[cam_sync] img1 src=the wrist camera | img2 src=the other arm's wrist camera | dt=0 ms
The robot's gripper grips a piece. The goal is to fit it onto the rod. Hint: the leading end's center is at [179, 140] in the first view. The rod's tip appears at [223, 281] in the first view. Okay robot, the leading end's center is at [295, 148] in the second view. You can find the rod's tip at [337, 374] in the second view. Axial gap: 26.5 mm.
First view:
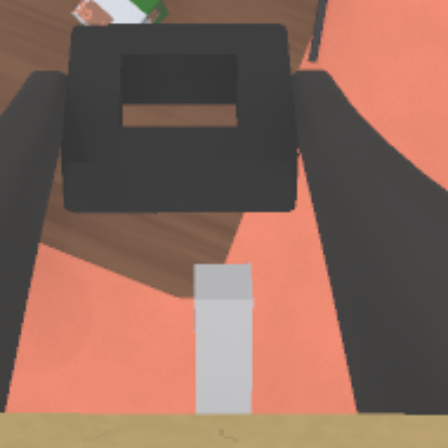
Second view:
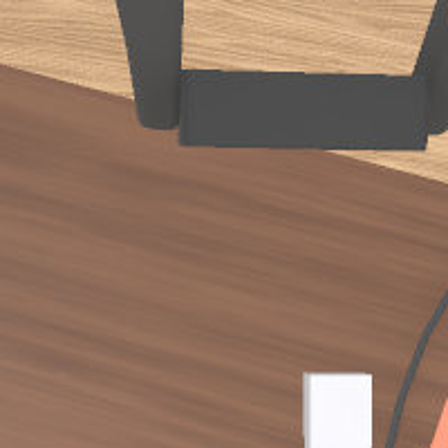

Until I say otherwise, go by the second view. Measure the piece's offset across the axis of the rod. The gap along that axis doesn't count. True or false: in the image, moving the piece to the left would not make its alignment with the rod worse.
False

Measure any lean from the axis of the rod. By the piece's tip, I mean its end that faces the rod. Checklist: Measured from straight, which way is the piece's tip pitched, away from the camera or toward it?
The tip is pitched 5° away from the camera.

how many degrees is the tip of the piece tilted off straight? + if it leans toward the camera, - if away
-5°

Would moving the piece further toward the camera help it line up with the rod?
No

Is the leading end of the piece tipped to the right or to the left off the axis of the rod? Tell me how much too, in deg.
left, 1°

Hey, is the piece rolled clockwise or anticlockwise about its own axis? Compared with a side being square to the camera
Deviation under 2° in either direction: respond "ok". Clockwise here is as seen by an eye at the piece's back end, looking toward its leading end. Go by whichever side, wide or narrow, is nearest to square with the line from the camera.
anticlockwise
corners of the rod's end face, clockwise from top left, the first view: [194, 263], [250, 263], [253, 299], [195, 299]
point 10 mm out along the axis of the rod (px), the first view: [223, 221]
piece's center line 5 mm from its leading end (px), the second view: [296, 104]
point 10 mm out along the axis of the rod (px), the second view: [336, 292]
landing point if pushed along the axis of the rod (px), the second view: [297, 376]
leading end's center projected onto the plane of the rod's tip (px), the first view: [181, 308]
